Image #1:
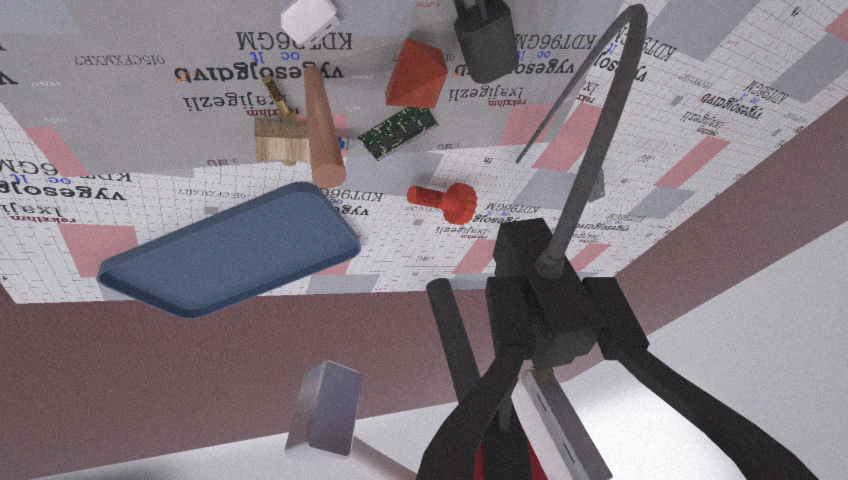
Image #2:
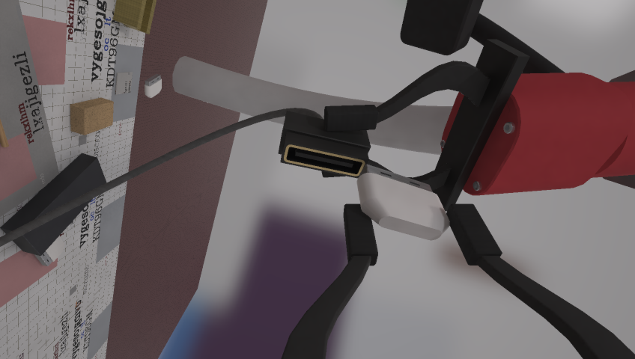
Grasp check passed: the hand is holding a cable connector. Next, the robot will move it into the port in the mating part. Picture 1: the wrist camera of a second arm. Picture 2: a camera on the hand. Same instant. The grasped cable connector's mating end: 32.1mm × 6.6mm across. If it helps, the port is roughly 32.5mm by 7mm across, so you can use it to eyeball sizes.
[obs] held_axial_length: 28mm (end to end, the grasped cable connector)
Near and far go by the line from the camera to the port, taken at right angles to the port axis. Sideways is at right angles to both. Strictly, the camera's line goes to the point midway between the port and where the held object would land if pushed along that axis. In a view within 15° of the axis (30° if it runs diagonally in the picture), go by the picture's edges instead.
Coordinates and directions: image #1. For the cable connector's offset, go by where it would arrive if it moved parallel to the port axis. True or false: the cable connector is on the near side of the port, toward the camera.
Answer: True
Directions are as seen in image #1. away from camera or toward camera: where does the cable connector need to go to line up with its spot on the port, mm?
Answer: away from camera, 20.9 mm
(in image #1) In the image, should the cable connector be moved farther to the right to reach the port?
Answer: No
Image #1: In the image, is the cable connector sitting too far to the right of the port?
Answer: Yes
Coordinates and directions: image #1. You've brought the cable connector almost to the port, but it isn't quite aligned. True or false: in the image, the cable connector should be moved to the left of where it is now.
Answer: True
